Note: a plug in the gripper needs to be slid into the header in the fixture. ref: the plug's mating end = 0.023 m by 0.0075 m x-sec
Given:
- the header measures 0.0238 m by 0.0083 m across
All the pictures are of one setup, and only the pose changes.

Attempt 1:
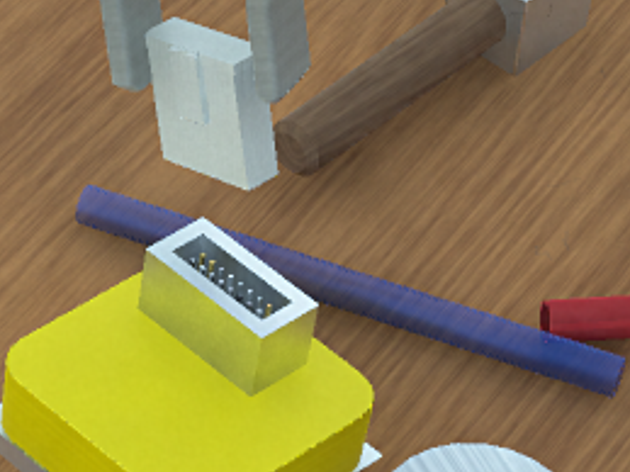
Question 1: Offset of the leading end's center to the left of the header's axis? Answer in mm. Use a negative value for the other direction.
5.4
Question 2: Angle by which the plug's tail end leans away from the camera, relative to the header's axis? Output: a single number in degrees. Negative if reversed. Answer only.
11
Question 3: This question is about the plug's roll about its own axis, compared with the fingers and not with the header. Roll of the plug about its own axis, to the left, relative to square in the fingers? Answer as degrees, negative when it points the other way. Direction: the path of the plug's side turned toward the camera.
22
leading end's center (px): (220, 167)
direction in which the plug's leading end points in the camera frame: [0.15, 0.81, 0.57]

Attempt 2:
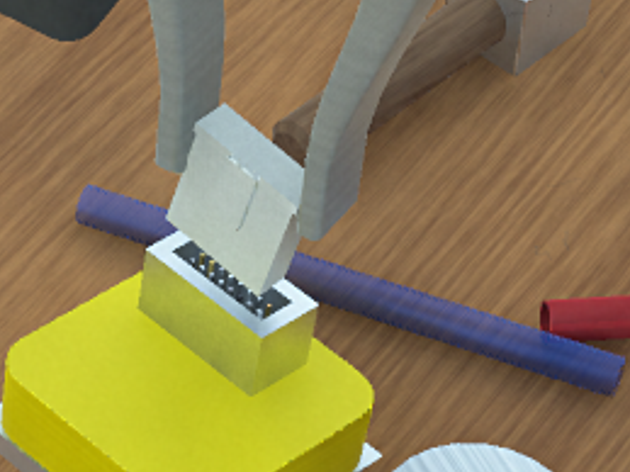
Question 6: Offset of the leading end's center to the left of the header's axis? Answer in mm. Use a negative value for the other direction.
2.2
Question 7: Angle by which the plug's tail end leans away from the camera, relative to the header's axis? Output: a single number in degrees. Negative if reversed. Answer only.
-6
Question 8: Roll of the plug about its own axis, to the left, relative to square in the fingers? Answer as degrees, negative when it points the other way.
8
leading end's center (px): (224, 249)
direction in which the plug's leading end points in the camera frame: [-0.22, 0.55, 0.81]

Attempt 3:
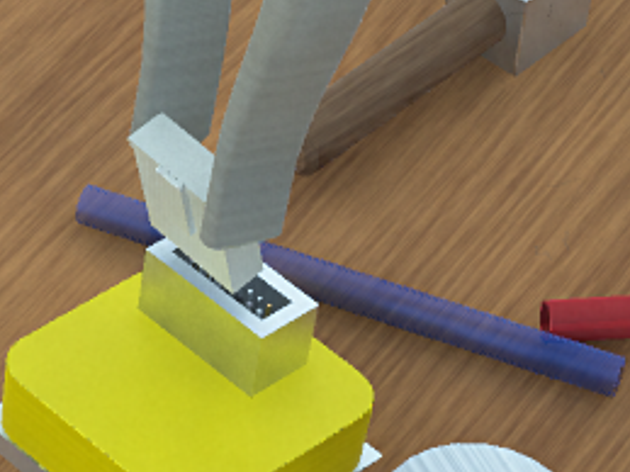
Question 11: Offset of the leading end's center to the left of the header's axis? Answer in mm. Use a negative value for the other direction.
5.4
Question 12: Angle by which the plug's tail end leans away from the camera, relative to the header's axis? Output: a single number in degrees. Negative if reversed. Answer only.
-14
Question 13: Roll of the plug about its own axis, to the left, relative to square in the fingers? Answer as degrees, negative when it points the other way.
-14
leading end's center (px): (207, 247)
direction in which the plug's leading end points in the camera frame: [0.16, 0.49, 0.86]

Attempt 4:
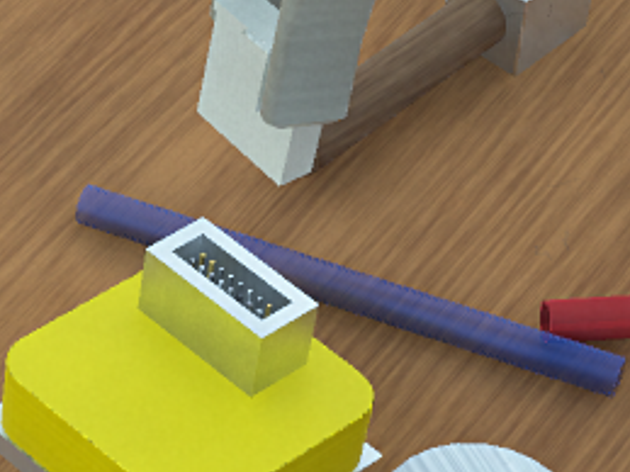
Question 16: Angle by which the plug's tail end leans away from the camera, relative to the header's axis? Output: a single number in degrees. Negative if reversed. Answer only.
-2
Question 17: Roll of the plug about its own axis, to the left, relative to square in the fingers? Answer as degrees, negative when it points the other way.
-23
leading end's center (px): (253, 142)
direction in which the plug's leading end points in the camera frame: [-0.12, 0.64, 0.76]

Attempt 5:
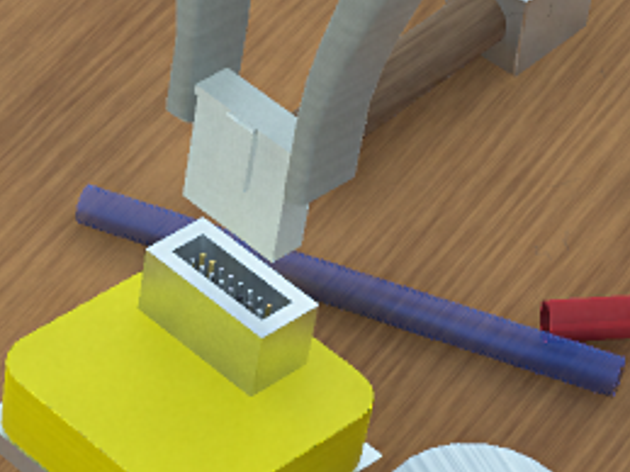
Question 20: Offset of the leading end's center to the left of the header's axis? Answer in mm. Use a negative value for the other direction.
0.0
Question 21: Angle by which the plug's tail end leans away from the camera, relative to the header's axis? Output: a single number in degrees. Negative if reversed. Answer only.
0
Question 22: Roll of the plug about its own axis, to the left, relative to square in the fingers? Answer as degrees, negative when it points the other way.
0
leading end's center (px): (241, 221)
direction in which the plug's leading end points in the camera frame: [-0.09, 0.66, 0.74]

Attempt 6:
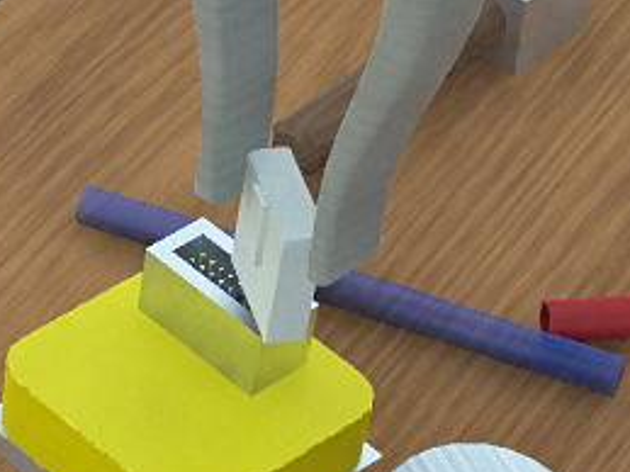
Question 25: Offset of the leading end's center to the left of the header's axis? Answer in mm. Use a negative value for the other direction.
-7.1
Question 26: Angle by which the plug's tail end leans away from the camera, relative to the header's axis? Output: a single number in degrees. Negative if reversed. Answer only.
0
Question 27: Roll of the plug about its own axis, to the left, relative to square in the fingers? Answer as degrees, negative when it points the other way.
29
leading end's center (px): (267, 300)
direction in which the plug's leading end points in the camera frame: [-0.09, 0.66, 0.74]

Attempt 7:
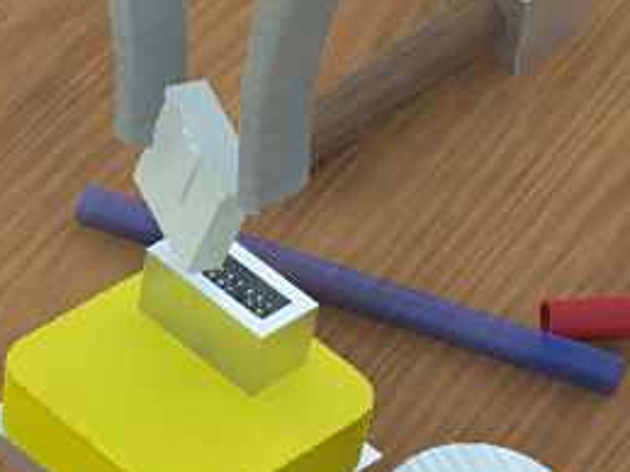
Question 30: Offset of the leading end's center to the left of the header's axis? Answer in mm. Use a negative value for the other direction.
11.7
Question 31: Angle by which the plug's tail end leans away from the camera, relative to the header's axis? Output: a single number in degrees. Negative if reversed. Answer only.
-10
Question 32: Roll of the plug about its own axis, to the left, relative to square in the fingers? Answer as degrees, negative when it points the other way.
16
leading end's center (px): (176, 222)
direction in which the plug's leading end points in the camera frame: [-0.25, 0.49, 0.84]

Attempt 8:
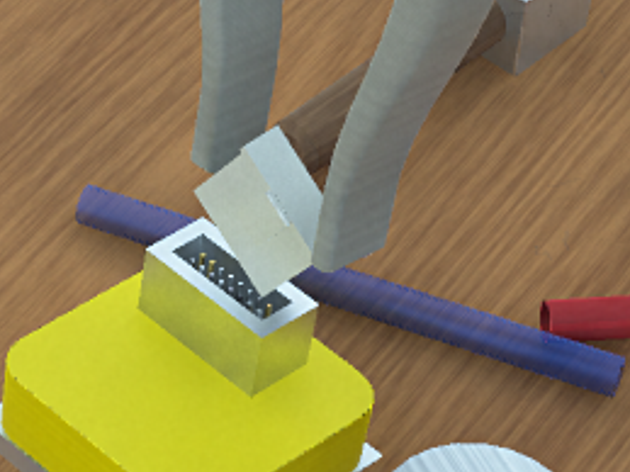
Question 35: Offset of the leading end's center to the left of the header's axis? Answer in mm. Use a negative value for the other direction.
-0.6
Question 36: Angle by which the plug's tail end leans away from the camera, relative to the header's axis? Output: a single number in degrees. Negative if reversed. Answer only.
-29
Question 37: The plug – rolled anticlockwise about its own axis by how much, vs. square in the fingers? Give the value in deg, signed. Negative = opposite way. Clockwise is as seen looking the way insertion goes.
2
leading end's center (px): (242, 234)
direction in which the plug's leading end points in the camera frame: [-0.34, 0.15, 0.93]
